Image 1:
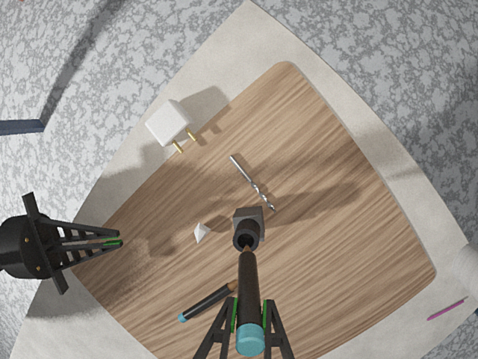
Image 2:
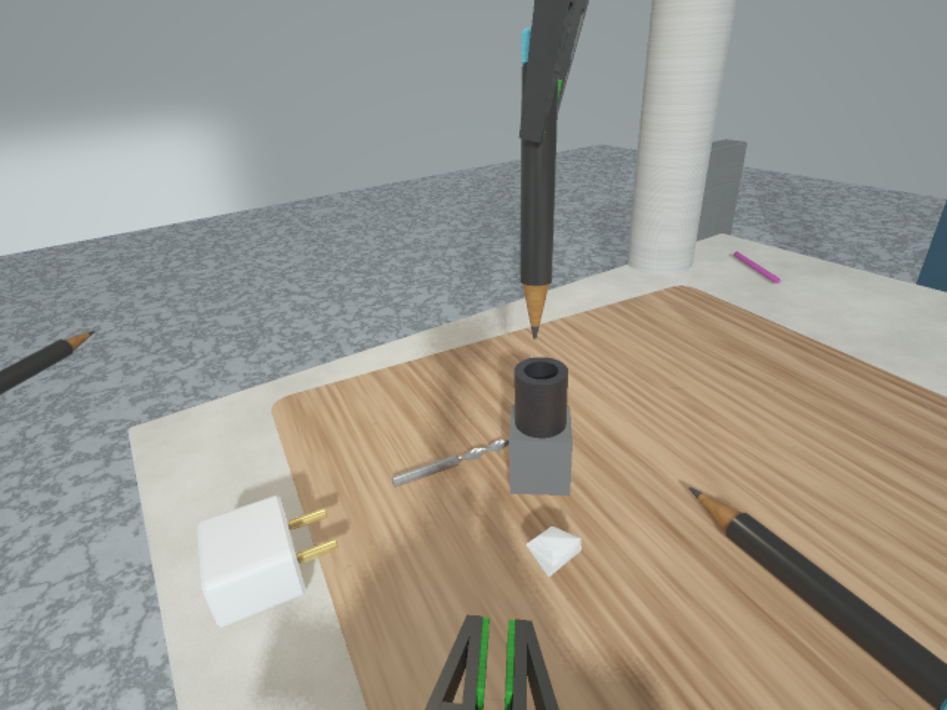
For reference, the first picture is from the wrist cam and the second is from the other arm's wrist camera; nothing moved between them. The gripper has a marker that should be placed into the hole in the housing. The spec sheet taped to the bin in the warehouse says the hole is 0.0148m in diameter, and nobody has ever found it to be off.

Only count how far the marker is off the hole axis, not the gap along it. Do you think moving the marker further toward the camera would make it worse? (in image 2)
No
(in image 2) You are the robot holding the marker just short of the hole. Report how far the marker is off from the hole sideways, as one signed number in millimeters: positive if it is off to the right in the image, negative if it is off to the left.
-2.8 mm
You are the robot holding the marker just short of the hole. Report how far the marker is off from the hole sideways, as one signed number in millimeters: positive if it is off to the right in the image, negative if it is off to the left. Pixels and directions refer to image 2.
-2.8 mm
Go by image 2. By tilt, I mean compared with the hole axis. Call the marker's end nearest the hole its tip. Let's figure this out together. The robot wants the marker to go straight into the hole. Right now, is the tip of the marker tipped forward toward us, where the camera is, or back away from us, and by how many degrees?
Forward toward us, 6 degrees.
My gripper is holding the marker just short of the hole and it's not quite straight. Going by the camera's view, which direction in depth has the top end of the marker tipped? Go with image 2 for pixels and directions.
Away from the camera
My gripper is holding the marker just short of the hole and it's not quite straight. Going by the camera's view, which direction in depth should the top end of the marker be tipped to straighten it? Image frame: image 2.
Toward the camera
